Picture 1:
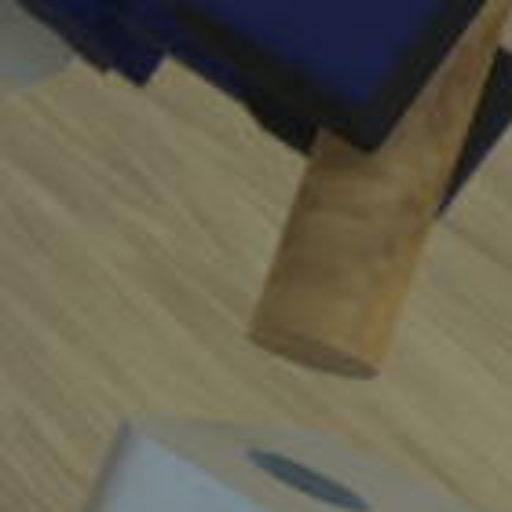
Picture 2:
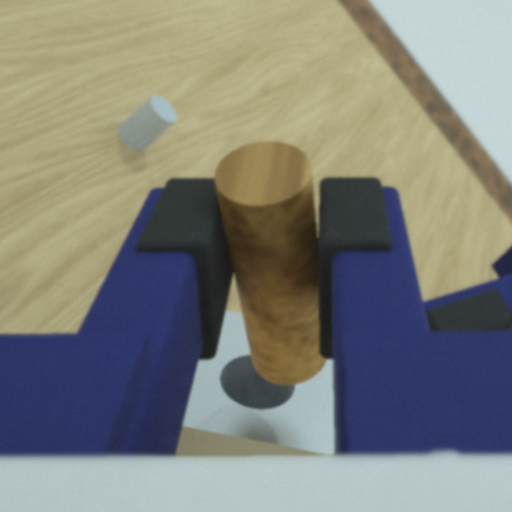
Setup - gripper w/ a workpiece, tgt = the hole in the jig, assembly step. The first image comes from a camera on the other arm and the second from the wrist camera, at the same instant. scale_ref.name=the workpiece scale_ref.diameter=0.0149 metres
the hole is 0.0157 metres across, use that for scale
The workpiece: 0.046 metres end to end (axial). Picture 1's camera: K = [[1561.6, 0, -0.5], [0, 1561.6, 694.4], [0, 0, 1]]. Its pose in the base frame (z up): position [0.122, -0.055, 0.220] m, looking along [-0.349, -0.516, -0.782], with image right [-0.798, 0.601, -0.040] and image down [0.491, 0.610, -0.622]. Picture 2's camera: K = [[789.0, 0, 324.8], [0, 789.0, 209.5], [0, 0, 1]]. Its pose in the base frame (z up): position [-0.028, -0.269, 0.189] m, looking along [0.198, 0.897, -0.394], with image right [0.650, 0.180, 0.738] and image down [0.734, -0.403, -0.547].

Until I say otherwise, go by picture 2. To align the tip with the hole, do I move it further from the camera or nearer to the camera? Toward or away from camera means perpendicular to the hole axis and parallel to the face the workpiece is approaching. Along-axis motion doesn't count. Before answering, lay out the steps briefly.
Picture 2: tip at [289, 352], hole at [257, 380]
Picture 1: tip at [311, 354], hole at [307, 480]
Let g be the gap along the axis, d the offset away from picture 2's camera, and s the offset to the right in picture 2
s ≈ 5.1 mm
In picture 2 it looks 6.4 mm out along the axis: 0.72 g + 0.69 d - 0.01 s = 6.4
In picture 1 it looks 12.2 mm out along the axis: 0.98 g - 0.07 d - 0.16 s = 12.2
Solving: g = 13.0 mm, d = -4.2 mm
Final answer: further

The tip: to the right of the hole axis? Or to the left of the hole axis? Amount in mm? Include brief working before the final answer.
Tip at [289, 352], hole at [257, 380]
Gap along the axis ≈ 12.9 mm
Pushed straight in, it lands at [279, 400]
Its miss has a component of 24.9 px to the right
Scale that way ≈ 4.91 px/mm
Offset = 24.9 / 4.91 = 5.1 mm
Final answer: right, 5.1 mm

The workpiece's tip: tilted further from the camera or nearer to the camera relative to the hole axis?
further

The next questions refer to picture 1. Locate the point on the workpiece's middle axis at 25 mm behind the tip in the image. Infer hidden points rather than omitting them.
[391, 132]

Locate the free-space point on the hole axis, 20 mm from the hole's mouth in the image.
[392, 315]

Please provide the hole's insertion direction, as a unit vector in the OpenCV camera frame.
[-0.39, 0.84, 0.37]

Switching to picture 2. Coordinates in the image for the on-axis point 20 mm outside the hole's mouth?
[272, 305]

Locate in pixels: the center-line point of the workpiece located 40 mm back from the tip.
[267, 201]

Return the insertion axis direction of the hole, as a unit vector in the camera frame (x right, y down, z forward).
[-0.19, 0.84, 0.51]

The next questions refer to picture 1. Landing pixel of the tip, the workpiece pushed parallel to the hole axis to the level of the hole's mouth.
[258, 461]

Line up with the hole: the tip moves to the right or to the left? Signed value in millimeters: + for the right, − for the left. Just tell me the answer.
5.8

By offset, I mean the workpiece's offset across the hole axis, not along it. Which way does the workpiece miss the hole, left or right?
left
